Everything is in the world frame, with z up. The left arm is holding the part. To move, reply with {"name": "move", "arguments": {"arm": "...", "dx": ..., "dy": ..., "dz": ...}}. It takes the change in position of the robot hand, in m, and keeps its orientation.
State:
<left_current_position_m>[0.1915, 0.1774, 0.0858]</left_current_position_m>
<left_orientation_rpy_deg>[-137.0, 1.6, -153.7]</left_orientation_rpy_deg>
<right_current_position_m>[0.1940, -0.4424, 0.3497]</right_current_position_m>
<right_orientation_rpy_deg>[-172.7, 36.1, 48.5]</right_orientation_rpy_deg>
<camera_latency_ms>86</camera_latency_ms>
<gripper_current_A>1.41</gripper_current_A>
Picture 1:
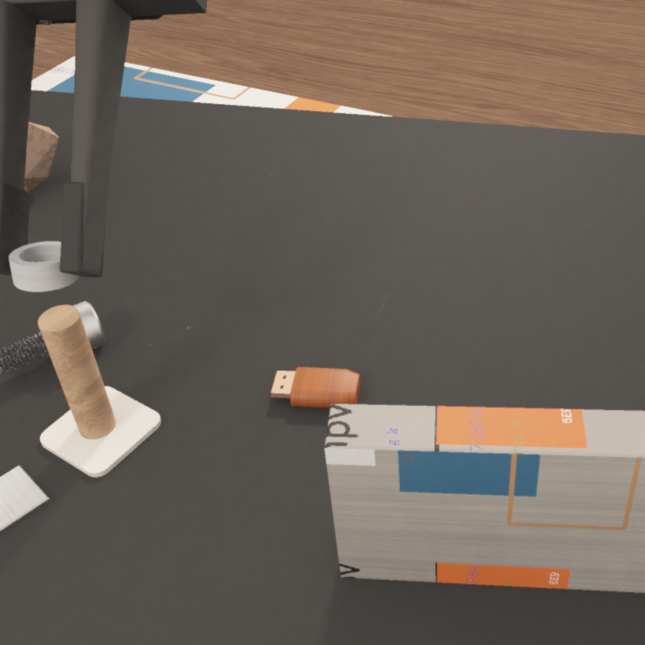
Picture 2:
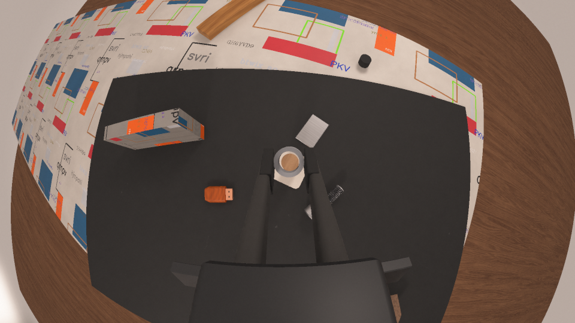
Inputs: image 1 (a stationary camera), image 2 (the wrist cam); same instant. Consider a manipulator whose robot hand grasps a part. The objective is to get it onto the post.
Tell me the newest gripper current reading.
1.41 A
